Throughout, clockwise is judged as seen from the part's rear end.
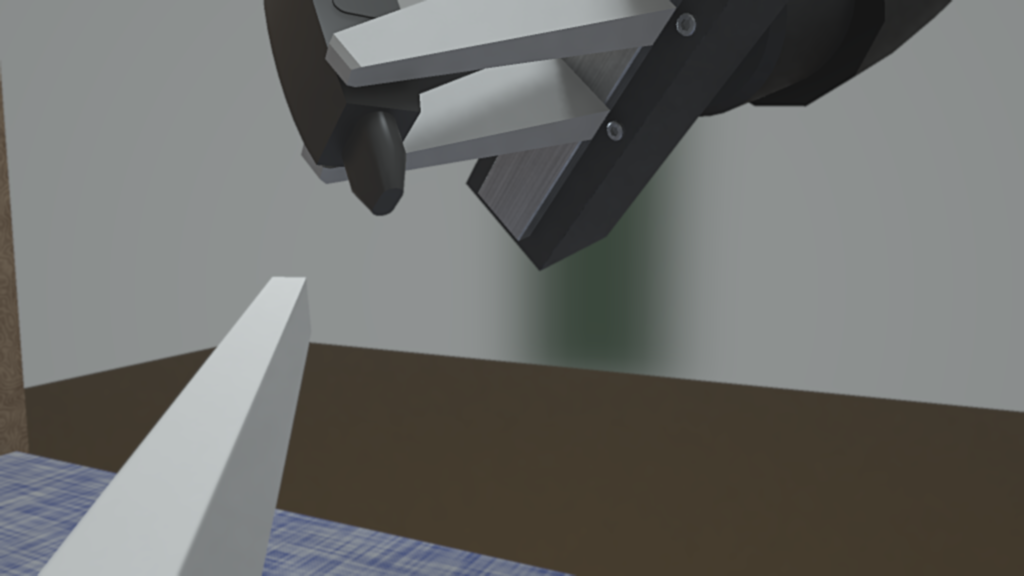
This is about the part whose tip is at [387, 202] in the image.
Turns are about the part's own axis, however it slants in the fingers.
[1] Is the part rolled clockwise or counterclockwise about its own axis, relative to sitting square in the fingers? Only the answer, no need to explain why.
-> counterclockwise
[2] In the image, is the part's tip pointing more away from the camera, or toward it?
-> toward
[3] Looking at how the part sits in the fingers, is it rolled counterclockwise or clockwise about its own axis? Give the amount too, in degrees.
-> counterclockwise, 6 degrees
